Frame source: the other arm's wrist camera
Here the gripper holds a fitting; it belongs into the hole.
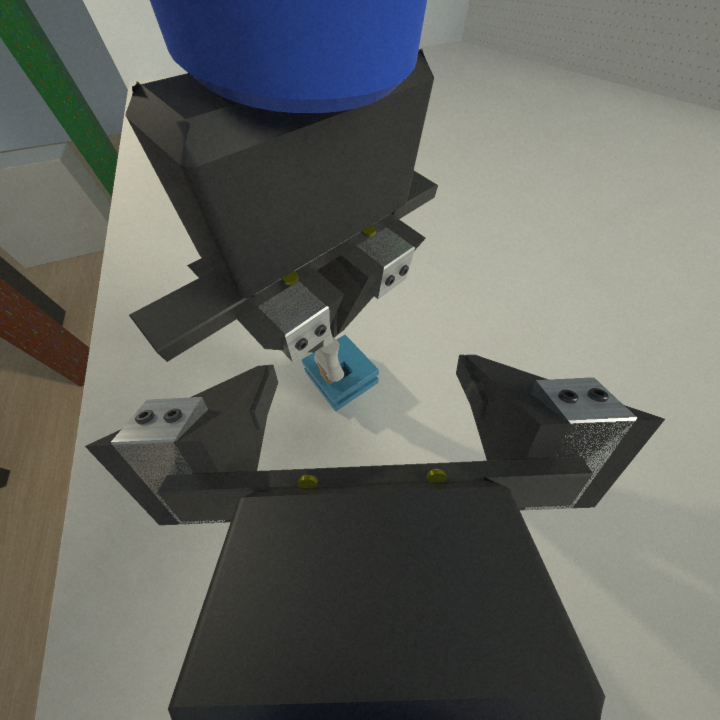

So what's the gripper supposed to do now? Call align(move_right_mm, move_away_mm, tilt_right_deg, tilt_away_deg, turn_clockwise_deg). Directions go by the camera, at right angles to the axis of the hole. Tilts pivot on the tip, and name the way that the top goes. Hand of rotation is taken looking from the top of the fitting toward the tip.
align(7.4, 3.5, 1, 1, 0)
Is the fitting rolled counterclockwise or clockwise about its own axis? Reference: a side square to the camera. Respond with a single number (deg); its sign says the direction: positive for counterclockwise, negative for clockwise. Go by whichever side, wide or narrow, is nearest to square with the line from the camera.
22.3
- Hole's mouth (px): (341,370)
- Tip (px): (331,375)
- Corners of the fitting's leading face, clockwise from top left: (320,374), (333,366), (341,376), (328,384)
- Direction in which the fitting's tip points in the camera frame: [0.04, 0.57, 0.82]
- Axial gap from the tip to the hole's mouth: 0.11 cm
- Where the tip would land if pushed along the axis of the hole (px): (331,376)
